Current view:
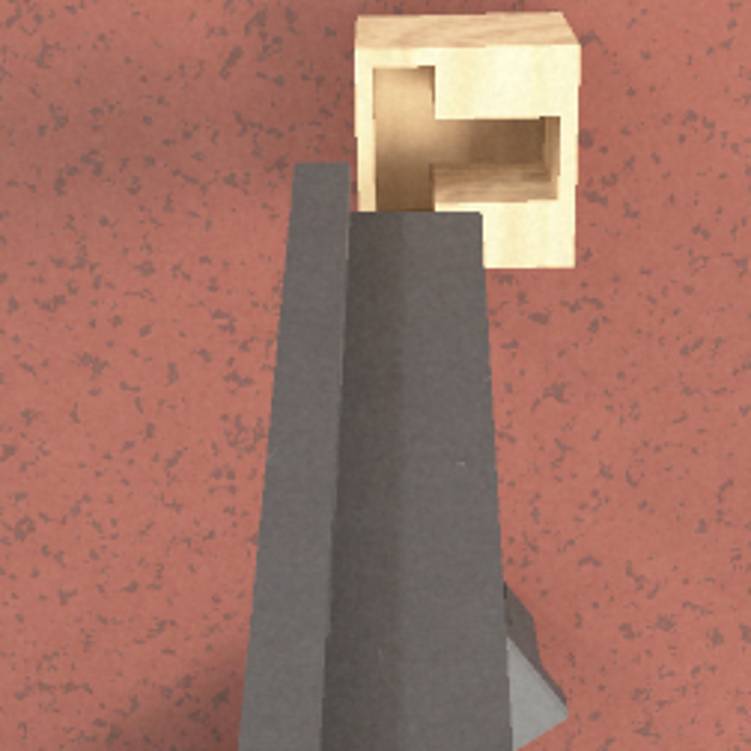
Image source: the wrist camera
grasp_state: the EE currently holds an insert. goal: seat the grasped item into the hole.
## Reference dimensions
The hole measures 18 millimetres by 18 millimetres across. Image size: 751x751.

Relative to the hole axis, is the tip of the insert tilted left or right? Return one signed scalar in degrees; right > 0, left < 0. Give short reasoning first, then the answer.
Tip at [389, 242]
50 mm back along its center line: [383, 601]
If it were straight, that would be at [391, 438]
The difference has a component of 7.4 px left
At about 14.12 px/mm, that's 7.4 / 14.12 = 0.5 mm
Its back end leans asin(0.5 / 50) = 1° that way, so its tip points right
Answer: 1
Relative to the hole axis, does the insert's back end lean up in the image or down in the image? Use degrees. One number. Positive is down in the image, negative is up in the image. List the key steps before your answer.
Tip at [389, 242]
50 mm back along its center line: [383, 601]
If it were straight, that would be at [391, 438]
The difference has a component of 174.1 px down in the image
At about 12.92 px/mm, that's 174.1 / 12.92 = 13.5 mm
Its back end leans asin(13.5 / 50) = 16° that way, so its tip points up in the image
Answer: 16
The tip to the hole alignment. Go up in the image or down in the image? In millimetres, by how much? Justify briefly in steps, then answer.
Tip at [389, 242], hole at [467, 161]
Gap along the axis ≈ 9.9 mm
Pushed straight in, it lands at [388, 215]
Its miss has a component of 54.4 px down in the image
Scale that way ≈ 10.25 px/mm
Offset = 54.4 / 10.25 = 5.3 mm
Answer: 5.3 mm up
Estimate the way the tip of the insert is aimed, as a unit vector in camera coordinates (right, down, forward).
[0.01, -0.69, 0.72]
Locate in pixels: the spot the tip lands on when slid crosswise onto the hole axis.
[471, 185]
